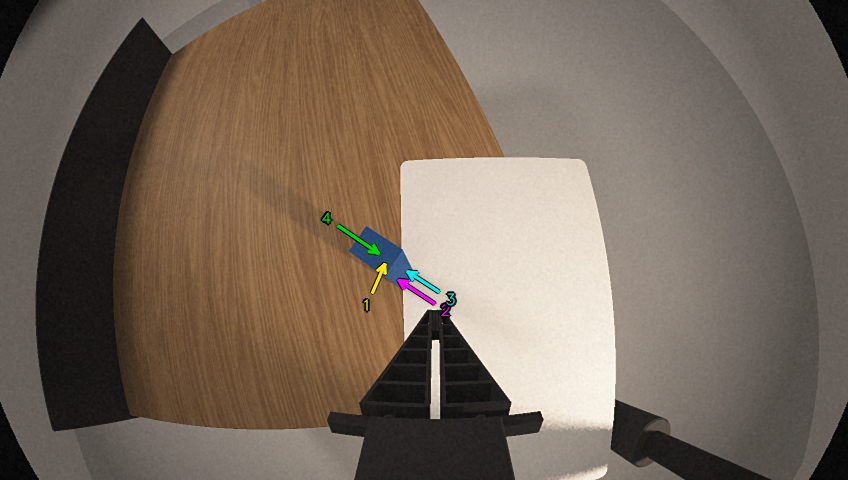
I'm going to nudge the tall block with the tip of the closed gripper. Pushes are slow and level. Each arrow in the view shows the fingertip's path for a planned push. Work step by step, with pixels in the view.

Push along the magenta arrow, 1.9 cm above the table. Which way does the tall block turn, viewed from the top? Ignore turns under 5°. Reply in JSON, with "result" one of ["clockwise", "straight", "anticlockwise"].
Center of mass: [387, 263]
Path: [434, 303] to [399, 280]
Looking along the push, its line passes 0.7 cm left of the center of mass.
Pushing on the left turns it clockwise.
Answer: {"result": "clockwise"}
